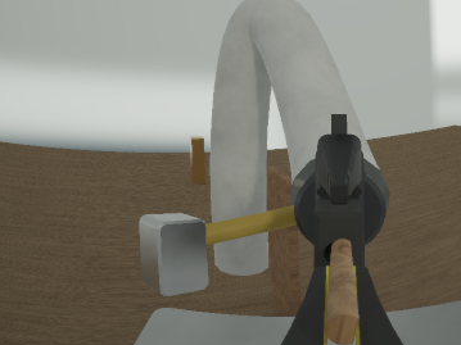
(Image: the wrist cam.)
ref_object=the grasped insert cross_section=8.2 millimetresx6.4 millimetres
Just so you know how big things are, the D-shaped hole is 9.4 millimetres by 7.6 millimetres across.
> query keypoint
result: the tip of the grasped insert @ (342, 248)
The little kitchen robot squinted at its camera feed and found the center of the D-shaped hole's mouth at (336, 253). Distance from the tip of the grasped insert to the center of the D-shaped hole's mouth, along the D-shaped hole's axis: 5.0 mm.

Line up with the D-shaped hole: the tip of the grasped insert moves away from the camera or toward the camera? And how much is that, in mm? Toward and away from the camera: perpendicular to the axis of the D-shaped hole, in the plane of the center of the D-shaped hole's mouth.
Away, 3.5 mm
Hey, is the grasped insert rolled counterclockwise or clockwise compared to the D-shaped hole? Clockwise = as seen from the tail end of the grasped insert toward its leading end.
Clockwise
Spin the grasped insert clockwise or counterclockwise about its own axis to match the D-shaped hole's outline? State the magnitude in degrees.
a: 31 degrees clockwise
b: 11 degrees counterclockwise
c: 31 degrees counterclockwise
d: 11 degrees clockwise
b
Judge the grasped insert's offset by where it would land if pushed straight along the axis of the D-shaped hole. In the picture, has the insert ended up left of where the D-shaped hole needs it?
No
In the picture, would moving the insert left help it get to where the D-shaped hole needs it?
Yes
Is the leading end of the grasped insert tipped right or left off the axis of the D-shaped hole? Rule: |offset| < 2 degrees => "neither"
neither
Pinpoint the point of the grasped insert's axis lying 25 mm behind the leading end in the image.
(343, 269)
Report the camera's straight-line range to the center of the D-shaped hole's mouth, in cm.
16.9 cm
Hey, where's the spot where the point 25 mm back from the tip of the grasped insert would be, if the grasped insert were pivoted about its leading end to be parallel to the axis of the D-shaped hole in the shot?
(343, 269)
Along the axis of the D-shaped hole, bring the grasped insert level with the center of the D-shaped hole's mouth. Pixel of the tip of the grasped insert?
(342, 245)
